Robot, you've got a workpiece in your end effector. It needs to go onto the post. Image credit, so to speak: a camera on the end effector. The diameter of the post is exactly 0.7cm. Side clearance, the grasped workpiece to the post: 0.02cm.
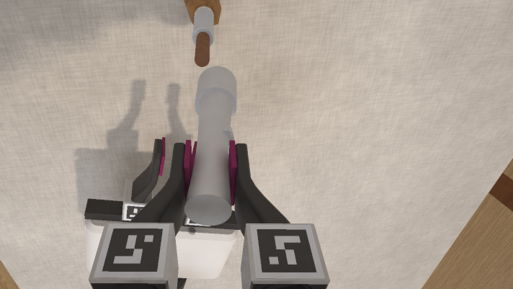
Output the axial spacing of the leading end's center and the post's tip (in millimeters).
7
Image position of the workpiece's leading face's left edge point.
(198, 83)
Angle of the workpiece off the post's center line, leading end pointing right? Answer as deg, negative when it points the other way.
3
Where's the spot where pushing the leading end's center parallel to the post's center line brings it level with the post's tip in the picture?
(217, 76)
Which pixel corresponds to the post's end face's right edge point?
(209, 59)
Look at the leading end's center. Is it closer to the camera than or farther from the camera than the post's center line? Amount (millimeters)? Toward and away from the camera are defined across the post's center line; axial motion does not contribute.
8 mm farther
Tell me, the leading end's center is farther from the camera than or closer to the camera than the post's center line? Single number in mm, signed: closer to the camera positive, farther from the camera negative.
-8
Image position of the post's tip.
(202, 59)
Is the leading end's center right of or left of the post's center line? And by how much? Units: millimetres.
7 mm right
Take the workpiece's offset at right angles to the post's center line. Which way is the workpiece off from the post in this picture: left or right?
right
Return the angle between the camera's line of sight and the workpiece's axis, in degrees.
28
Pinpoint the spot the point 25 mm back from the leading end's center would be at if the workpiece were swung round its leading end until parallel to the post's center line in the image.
(217, 114)
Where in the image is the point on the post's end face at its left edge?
(194, 59)
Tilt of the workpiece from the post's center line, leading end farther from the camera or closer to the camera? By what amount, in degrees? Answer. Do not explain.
0°
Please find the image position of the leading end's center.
(217, 84)
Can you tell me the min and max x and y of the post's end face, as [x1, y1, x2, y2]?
[194, 52, 209, 67]
